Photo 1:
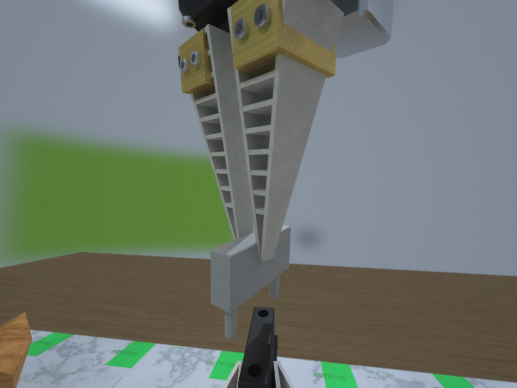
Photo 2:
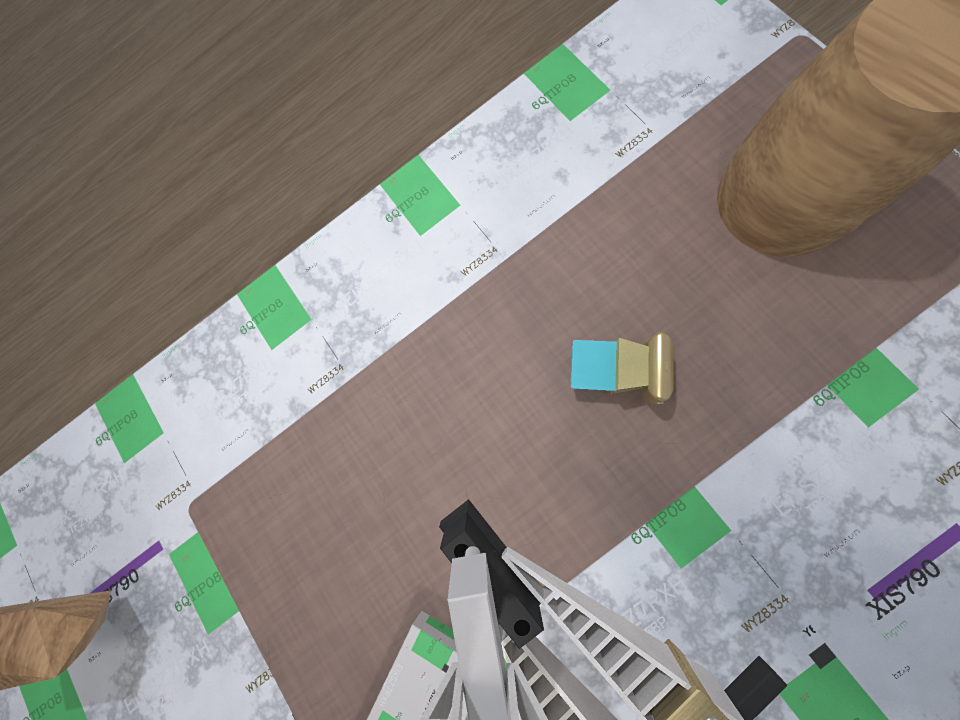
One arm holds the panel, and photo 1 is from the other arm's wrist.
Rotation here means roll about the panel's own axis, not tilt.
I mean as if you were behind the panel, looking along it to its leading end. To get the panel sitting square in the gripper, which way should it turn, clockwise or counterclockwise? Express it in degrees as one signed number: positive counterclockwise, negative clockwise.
-11

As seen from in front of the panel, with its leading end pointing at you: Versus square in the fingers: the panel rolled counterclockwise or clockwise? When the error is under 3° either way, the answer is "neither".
Clockwise

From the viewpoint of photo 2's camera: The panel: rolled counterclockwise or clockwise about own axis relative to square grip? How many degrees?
11° counterclockwise

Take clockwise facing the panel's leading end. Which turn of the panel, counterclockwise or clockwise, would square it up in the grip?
Counterclockwise
